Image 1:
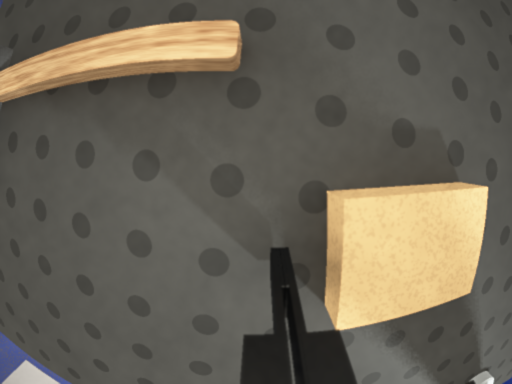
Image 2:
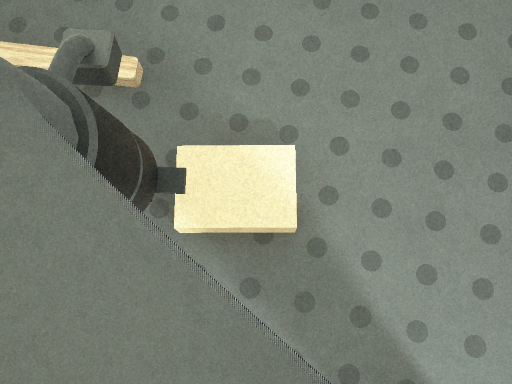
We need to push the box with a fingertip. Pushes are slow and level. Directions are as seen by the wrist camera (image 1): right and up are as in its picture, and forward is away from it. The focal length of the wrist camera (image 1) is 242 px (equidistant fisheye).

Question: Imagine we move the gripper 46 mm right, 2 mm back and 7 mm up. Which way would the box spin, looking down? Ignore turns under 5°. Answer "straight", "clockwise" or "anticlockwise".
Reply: straight

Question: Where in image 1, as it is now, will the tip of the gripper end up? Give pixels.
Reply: [356, 247]
